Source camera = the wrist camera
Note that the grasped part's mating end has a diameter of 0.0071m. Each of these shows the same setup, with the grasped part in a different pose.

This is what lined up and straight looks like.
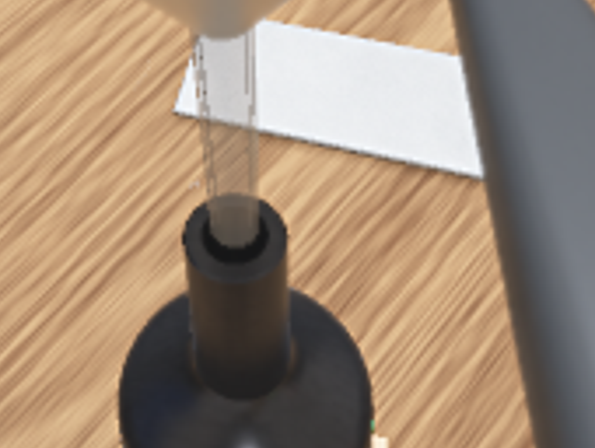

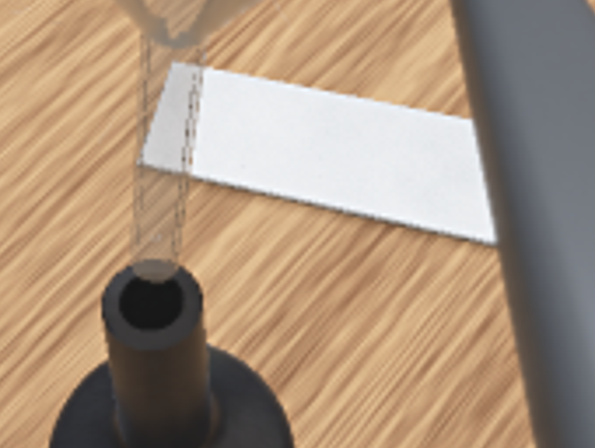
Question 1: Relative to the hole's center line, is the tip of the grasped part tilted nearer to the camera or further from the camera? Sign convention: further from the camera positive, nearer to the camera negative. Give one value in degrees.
-3

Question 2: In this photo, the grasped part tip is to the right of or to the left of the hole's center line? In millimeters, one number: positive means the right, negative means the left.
1
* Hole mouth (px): (151, 301)

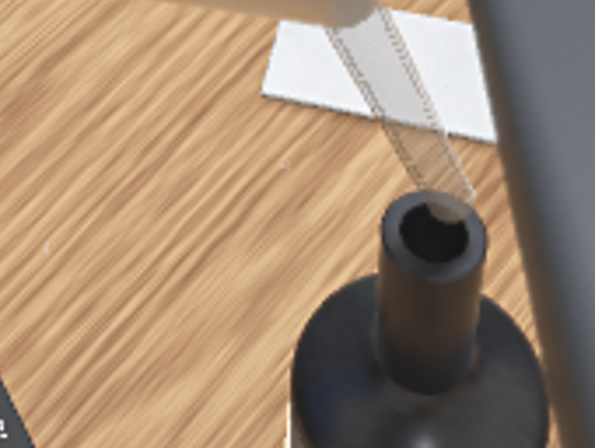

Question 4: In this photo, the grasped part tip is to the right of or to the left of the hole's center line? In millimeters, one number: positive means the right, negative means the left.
2
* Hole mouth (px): (434, 232)
